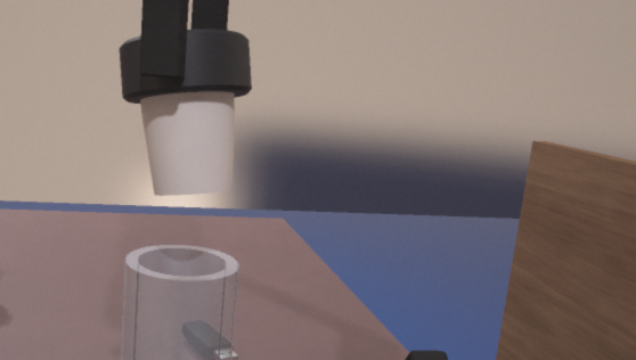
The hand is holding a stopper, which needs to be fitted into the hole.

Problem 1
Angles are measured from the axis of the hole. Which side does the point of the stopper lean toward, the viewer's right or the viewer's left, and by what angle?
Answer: The viewer's right, 7°

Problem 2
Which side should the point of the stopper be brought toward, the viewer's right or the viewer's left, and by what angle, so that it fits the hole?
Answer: The viewer's left, 7°

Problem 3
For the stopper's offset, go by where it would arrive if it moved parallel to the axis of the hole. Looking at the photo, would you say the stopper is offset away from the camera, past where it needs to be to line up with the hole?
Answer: No

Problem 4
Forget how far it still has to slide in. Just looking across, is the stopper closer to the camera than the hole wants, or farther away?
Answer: closer

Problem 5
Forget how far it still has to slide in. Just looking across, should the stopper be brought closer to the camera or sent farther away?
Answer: farther away

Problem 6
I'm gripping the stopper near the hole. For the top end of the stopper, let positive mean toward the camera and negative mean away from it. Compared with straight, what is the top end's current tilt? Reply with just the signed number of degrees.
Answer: -10

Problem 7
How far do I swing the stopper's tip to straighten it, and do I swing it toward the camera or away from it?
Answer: 10°, away from the camera

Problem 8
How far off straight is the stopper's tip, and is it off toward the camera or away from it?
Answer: 10°, toward the camera

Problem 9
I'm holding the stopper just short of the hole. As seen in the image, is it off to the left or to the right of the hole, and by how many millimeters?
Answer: To the right, 1.8 mm

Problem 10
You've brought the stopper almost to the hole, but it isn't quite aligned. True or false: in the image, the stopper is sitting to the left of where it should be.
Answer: False

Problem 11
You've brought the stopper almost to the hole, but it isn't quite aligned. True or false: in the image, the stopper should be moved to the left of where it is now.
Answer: True
